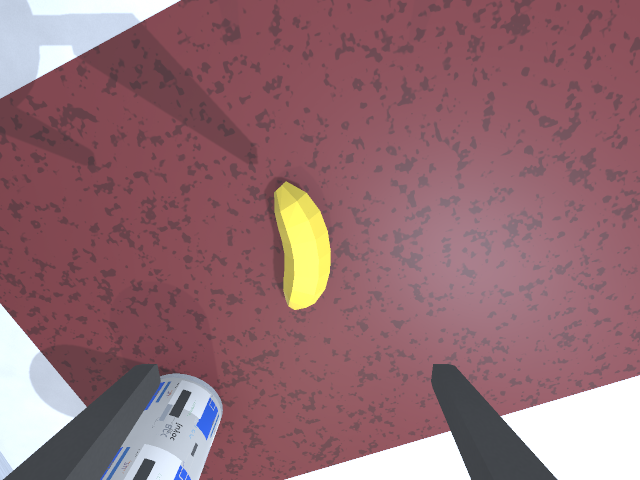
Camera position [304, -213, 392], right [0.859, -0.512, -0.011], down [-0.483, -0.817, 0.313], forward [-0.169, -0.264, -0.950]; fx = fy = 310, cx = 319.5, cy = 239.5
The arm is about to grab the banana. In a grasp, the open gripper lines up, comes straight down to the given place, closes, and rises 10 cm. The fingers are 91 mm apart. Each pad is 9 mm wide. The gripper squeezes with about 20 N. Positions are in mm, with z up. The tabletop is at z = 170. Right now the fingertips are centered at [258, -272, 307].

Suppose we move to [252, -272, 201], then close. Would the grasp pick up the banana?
No

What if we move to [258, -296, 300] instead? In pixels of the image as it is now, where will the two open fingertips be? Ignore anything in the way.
[210, 403] and [452, 403]

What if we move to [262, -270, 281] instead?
[195, 319] and [417, 318]

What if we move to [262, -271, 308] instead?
[165, 366] and [441, 366]

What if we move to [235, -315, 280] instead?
[209, 415] and [404, 415]

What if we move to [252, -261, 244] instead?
[197, 275] and [372, 275]

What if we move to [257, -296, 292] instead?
[213, 387] and [440, 388]

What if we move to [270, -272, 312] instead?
[181, 367] and [472, 367]
